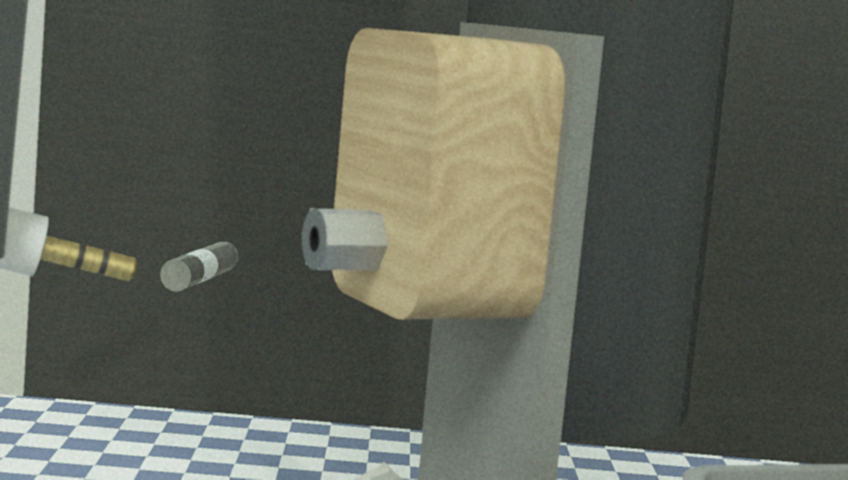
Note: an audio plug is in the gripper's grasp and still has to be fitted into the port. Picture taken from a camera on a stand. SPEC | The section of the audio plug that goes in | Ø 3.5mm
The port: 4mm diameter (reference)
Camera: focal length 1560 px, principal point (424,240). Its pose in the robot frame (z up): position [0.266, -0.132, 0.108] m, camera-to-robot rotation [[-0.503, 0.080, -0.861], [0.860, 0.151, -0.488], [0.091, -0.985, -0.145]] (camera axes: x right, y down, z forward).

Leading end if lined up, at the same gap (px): (137,236)

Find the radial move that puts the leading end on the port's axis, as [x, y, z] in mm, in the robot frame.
[0.1, 0.2, 5.0]

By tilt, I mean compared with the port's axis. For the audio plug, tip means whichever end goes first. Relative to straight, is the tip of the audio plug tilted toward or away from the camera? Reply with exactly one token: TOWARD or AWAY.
TOWARD

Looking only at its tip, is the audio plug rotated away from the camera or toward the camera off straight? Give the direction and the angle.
Toward the camera, 8°

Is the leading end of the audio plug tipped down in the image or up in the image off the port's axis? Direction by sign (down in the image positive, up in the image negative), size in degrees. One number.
+14

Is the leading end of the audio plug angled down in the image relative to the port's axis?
Yes
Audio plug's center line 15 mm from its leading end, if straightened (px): (31,269)
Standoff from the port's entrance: 28.1 mm
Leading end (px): (134,270)

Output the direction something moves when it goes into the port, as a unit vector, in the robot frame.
[-0.85, 0.53, 0.00]

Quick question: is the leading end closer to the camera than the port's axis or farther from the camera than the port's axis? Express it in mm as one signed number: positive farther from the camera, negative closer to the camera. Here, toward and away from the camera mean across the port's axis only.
+1.1

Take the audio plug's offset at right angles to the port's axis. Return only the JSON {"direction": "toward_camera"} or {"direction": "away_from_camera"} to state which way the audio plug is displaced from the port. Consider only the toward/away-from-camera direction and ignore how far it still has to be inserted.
{"direction": "away_from_camera"}

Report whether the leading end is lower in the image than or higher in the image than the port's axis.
Lower
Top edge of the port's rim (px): (314,226)
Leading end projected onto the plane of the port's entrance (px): (311,270)

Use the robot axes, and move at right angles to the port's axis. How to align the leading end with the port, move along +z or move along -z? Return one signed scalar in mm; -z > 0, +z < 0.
-5.0
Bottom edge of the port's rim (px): (314,252)
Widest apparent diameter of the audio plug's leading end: 17 px
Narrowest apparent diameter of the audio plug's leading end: 3 px
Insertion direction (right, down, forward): [0.88, 0.01, 0.47]

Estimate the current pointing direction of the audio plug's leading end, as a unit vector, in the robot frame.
[-0.72, 0.66, -0.21]
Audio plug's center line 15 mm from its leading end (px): (32,244)
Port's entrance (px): (314,239)
